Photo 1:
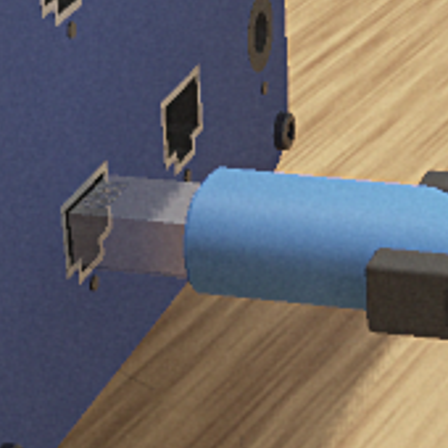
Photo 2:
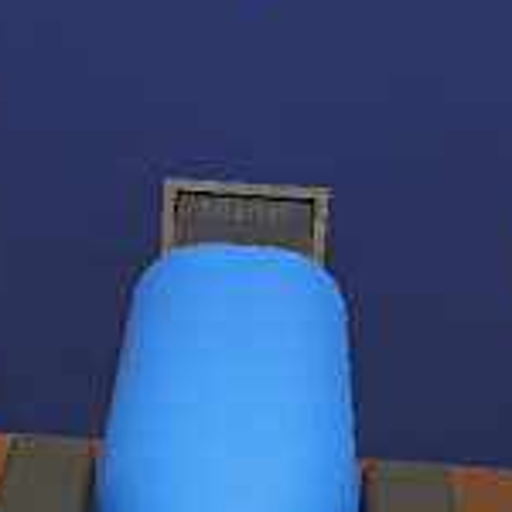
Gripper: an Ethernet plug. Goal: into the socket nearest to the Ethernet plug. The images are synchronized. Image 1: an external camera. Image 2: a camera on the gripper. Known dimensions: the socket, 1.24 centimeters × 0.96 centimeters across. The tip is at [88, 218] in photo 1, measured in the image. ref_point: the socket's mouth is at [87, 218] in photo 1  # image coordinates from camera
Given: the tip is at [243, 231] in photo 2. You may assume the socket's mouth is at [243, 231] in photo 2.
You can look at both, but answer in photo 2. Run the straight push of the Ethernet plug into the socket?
Yes. It's lined up and straight, so push it straight in.
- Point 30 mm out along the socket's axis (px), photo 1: [325, 241]
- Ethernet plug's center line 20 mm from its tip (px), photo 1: [246, 233]
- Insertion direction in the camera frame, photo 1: [-0.98, -0.10, 0.18]
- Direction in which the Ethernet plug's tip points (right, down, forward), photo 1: [-0.98, -0.10, 0.18]
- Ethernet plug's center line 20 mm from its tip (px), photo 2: [235, 349]
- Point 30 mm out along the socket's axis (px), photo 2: [230, 424]
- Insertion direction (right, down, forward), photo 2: [0.07, -0.46, 0.89]
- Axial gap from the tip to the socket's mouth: 0 mm
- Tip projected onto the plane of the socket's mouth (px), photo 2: [243, 230]
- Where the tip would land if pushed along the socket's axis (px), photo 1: [87, 218]

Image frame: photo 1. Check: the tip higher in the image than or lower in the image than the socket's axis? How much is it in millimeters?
0 mm
